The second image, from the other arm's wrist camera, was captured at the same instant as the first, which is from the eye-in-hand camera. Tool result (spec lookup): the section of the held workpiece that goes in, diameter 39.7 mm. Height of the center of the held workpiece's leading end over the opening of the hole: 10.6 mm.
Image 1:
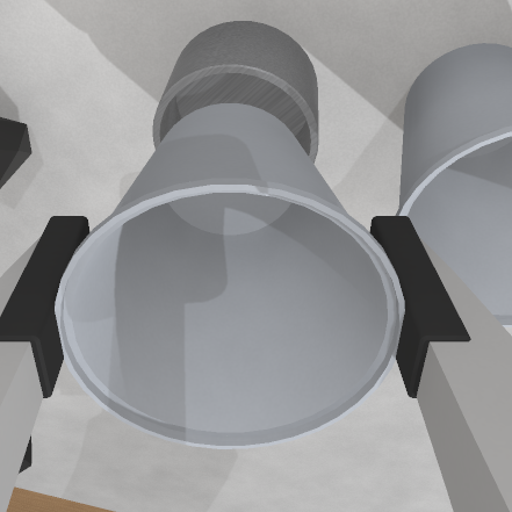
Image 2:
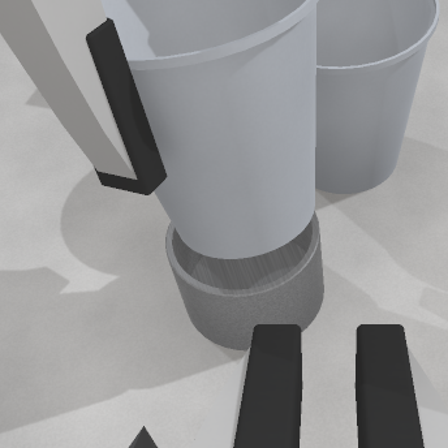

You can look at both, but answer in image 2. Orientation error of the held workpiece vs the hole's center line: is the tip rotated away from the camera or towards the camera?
Towards
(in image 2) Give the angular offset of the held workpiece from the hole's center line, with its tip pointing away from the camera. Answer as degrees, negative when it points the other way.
-10
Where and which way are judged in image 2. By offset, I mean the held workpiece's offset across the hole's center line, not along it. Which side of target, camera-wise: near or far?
Near.
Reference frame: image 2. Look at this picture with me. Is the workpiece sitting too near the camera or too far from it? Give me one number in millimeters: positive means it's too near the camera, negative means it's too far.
+1.9 mm
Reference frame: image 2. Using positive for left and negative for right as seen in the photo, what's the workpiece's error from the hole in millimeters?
-2.3 mm
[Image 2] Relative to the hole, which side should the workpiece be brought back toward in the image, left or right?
Left
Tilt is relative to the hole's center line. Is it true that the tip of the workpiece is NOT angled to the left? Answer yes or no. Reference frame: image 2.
yes
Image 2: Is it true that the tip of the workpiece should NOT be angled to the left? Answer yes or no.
no
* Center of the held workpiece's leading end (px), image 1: (229, 173)
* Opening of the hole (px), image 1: (234, 142)
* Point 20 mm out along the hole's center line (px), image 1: (226, 186)
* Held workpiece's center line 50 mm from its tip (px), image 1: (229, 293)
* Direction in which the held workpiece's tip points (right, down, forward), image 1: [0.00, -0.51, 0.86]
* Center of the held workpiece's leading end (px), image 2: (246, 212)
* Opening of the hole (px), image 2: (242, 232)
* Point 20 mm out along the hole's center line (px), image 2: (232, 185)
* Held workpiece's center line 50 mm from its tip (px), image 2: (201, 44)
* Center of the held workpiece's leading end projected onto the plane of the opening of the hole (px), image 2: (250, 236)
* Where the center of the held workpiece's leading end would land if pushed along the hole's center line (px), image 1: (234, 151)
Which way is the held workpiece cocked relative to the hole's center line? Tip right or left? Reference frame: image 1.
Left
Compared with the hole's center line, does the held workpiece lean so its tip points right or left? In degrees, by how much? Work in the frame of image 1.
Left, 5°
